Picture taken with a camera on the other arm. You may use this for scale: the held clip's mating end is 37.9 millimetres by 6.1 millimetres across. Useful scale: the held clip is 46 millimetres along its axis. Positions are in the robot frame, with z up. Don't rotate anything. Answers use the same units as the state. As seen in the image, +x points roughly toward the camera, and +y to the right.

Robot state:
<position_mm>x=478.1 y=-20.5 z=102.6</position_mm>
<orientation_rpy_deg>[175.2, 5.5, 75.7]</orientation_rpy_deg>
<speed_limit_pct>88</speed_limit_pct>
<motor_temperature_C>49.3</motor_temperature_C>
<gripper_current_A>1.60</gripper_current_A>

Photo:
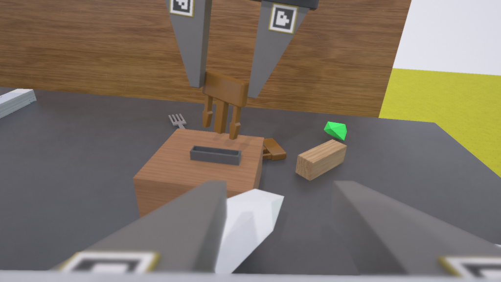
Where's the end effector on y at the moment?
-20.5

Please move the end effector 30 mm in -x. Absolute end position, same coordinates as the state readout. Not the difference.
x=448.1 y=-20.5 z=102.6
